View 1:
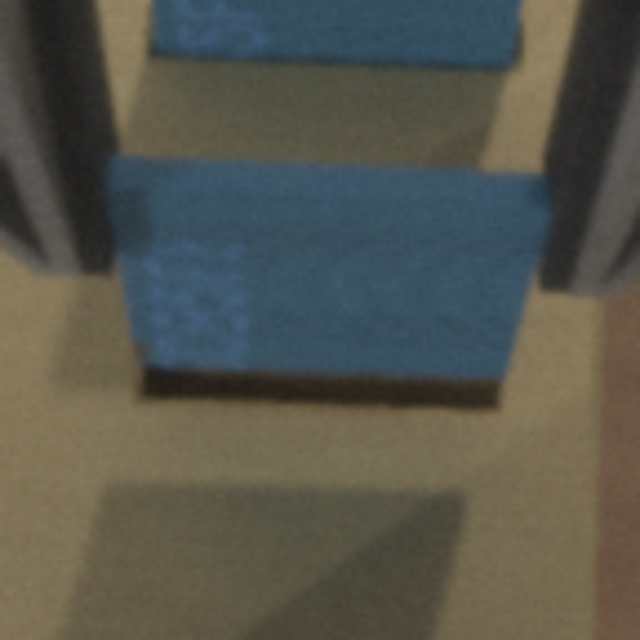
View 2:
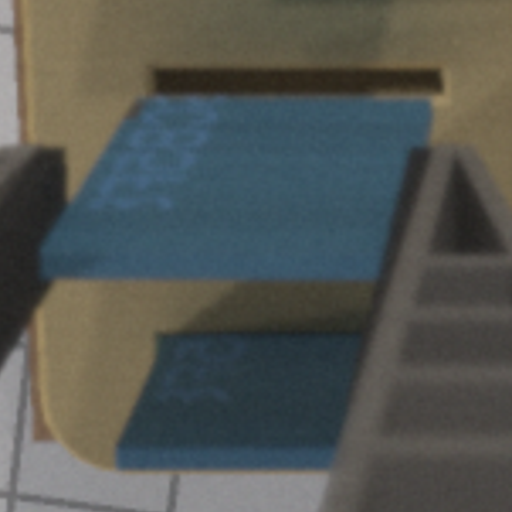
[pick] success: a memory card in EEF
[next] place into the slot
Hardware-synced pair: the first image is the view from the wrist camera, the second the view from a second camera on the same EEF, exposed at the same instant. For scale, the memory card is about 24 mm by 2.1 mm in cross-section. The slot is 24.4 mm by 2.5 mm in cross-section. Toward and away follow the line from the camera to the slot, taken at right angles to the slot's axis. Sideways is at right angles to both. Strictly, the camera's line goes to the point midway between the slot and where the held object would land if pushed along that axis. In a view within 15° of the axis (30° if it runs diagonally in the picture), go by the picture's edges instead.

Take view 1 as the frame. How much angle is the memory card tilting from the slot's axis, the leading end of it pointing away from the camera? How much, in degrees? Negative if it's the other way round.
0
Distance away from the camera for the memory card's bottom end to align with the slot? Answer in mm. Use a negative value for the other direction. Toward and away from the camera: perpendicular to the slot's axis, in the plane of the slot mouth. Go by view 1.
0.0
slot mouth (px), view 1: [322, 384]
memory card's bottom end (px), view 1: [321, 356]
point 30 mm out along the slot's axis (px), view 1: [328, 233]
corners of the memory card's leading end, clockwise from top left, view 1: [137, 333], [506, 348], [505, 379], [135, 365]
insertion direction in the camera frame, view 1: [-0.01, 0.06, 1.00]
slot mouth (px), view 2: [297, 84]
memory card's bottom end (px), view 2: [285, 108]
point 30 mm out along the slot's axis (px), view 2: [239, 219]
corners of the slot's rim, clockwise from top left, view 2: [151, 70], [442, 70], [443, 98], [152, 98]
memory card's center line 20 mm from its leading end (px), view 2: [247, 200]
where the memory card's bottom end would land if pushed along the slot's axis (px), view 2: [295, 84]
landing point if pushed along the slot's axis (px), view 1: [320, 384]
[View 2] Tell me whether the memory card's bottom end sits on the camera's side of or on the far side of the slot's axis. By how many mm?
far side, 0.1 mm
